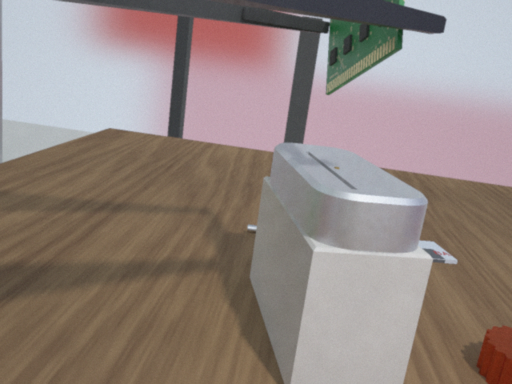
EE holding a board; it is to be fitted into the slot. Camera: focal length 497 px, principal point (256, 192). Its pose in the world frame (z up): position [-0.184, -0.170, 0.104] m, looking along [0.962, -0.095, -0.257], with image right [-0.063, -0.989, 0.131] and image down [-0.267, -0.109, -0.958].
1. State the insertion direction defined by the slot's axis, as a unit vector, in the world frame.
[0.00, 0.00, -1.00]

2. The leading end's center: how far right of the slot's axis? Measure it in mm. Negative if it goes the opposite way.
5

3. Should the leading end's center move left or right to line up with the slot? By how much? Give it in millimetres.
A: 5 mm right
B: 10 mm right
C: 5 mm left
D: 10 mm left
C

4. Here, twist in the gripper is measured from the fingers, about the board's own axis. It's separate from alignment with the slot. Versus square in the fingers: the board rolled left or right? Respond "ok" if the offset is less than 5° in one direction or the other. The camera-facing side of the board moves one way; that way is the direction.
Left

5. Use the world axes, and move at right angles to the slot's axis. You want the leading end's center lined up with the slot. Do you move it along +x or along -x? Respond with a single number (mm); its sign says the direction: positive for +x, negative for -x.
6

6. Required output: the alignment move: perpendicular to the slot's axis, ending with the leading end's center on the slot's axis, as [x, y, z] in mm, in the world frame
[6.3, 3.5, 0.0]

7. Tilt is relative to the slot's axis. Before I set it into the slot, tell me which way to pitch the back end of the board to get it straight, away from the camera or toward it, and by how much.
Toward the camera by 16.5°

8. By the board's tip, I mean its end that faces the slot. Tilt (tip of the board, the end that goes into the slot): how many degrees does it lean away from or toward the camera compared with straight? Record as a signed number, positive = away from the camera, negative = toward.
-16.5°

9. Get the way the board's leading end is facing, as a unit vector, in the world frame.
[-0.30, -0.04, -0.95]

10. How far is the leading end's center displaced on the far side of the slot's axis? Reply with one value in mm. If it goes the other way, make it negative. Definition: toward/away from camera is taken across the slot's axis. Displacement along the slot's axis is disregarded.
-5

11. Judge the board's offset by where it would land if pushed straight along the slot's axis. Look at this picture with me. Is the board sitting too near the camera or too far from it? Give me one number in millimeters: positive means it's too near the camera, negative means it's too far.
+5 mm

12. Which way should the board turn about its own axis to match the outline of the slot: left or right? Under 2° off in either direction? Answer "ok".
ok

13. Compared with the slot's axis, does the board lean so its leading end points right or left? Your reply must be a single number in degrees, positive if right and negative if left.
6.7

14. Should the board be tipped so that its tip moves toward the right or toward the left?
Its tip should move toward the left.

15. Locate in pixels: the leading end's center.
(357, 76)

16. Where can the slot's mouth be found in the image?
(326, 167)

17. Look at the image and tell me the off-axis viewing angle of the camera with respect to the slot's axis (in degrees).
79.1°

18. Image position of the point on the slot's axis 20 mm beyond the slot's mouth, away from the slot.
(336, 112)

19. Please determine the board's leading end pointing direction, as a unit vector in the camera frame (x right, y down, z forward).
[-0.06, 1.00, -0.04]

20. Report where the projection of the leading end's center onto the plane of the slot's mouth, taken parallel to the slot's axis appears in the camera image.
(340, 172)
